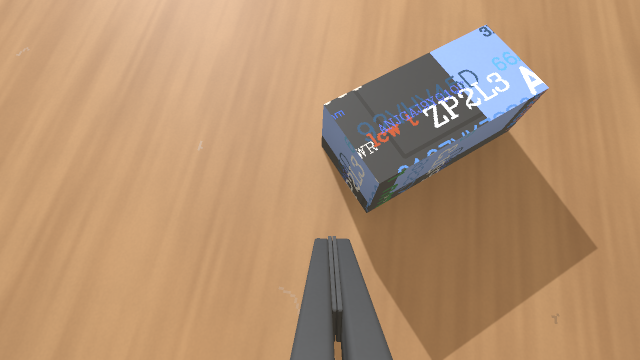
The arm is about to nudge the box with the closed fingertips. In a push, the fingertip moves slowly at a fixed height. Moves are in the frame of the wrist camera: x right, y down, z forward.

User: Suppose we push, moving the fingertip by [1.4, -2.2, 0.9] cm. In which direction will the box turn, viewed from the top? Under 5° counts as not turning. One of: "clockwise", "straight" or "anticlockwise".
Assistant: straight
